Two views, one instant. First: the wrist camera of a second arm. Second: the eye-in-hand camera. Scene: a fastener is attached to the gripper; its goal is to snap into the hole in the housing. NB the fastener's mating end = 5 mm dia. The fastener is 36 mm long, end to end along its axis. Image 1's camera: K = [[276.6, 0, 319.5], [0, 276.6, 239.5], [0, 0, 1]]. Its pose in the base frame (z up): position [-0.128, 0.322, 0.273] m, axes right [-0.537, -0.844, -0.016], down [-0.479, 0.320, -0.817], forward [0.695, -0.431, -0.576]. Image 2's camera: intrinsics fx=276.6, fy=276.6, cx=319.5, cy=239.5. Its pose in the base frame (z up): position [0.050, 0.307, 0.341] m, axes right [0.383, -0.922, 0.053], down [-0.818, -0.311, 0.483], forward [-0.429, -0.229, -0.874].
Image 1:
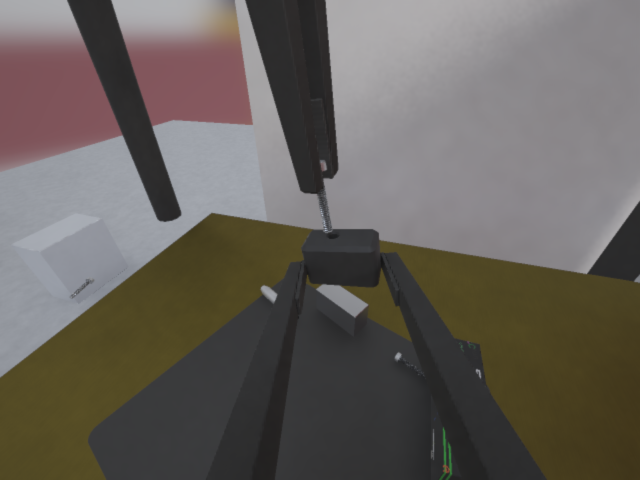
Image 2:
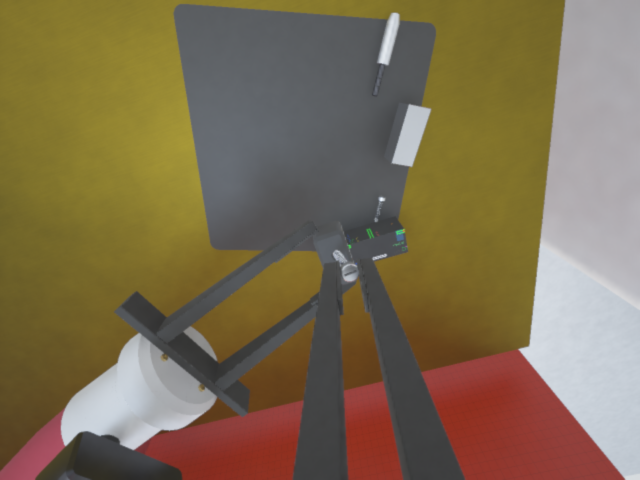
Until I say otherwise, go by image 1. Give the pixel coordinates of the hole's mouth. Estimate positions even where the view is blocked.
(333, 235)

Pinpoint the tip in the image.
(328, 231)

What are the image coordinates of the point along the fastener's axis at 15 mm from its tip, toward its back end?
(323, 203)

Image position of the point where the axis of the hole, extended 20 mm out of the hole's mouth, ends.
(327, 200)

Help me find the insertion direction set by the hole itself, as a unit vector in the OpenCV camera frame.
[0.17, 0.84, 0.52]

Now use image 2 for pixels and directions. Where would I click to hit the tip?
(336, 253)

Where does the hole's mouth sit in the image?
(337, 255)

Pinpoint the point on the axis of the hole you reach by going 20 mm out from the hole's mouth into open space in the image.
(339, 269)

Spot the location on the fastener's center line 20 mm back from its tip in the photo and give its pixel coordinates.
(343, 263)

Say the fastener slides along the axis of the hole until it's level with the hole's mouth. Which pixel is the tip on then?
(336, 252)

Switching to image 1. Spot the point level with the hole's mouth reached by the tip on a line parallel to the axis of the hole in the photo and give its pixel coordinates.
(329, 234)

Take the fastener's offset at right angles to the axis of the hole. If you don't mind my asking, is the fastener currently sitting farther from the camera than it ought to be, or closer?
farther

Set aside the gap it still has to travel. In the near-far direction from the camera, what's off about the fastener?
It's too far from the camera.

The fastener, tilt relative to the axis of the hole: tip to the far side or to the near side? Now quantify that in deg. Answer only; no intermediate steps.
10° to the near side

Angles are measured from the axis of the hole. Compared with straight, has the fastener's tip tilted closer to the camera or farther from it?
Closer to the camera.
